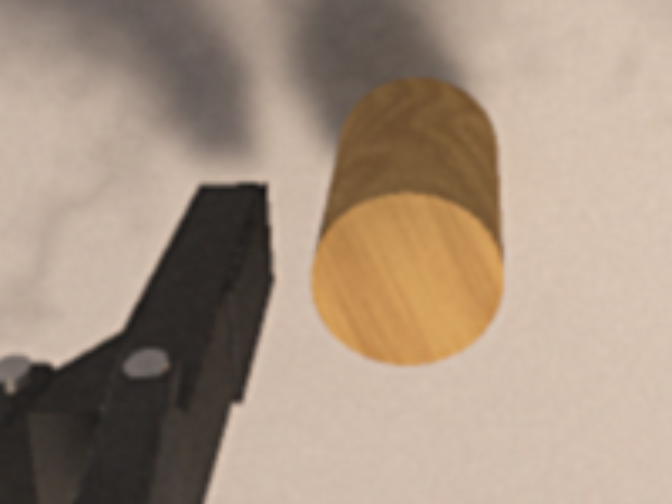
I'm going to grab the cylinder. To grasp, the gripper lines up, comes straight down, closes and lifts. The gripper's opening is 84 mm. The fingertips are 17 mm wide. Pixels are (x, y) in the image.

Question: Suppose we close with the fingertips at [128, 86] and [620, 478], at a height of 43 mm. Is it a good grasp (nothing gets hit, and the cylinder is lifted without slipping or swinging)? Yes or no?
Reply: No
